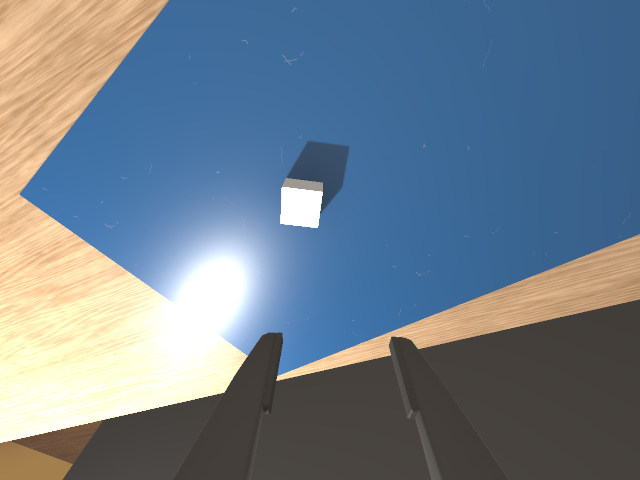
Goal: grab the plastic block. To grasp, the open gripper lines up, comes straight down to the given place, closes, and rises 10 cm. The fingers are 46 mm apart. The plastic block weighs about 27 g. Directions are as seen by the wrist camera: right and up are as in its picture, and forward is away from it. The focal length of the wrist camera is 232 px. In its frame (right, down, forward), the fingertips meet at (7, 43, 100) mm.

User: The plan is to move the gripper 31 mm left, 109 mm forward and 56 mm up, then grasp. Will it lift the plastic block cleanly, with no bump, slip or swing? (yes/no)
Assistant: no
